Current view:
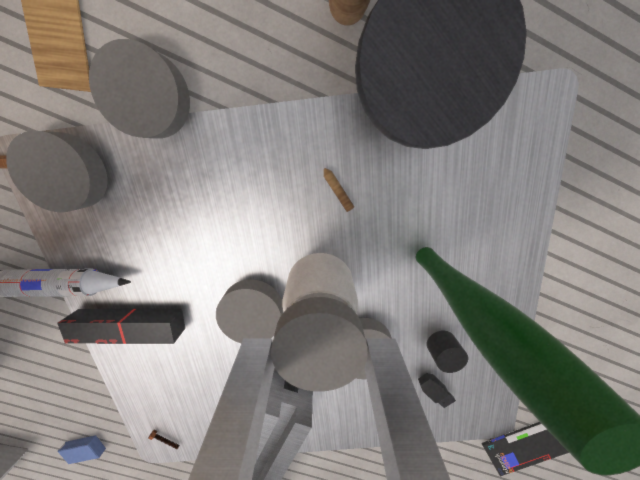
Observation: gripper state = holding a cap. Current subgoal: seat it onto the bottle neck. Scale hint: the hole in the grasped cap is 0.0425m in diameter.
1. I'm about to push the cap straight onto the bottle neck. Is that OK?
Yes. It's lined up and straight, so slide it straight on.
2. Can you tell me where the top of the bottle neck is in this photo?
(320, 324)
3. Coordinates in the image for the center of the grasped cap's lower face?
(319, 335)
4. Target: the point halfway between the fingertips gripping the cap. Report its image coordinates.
(319, 352)
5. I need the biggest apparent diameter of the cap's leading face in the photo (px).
87 px
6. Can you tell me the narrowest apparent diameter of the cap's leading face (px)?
72 px
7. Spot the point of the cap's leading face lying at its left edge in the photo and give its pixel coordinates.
(275, 335)
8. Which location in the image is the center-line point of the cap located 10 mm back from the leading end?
(319, 348)
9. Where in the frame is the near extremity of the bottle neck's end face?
(320, 292)
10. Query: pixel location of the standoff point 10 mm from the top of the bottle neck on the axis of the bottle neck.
(320, 336)
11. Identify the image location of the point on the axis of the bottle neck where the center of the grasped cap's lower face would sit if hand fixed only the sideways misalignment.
(320, 335)
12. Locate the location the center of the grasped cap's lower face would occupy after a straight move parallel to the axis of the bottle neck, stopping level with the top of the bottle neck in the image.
(319, 324)
